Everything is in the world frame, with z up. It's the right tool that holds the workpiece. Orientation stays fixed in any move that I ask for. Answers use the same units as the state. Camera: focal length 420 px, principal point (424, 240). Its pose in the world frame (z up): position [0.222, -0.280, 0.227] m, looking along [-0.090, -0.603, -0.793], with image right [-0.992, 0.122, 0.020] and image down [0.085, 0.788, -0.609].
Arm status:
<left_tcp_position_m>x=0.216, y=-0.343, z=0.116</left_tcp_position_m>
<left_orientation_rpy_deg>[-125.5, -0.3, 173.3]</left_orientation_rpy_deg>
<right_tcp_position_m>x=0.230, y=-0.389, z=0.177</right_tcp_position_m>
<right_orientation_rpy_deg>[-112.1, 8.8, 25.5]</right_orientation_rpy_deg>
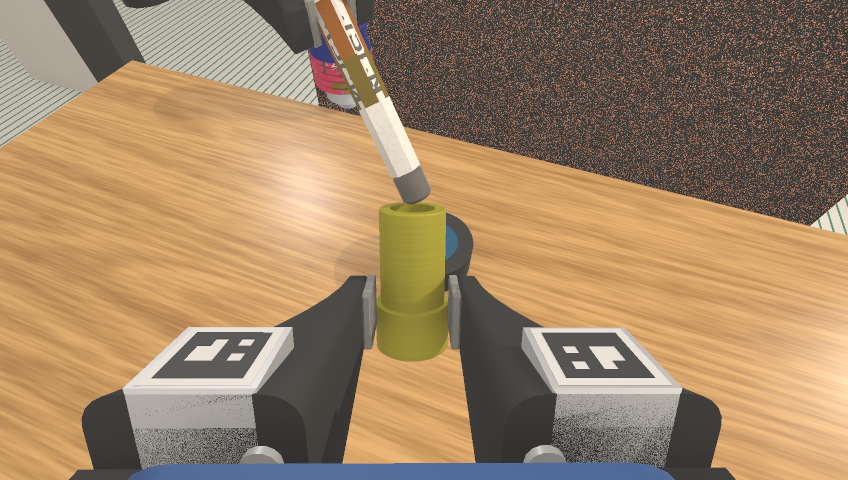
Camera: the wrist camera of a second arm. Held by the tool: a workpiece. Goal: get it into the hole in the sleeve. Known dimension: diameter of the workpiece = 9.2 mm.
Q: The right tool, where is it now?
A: x=0.230, y=-0.389, z=0.177

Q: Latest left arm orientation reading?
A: [-125.5, -0.3, 173.3]
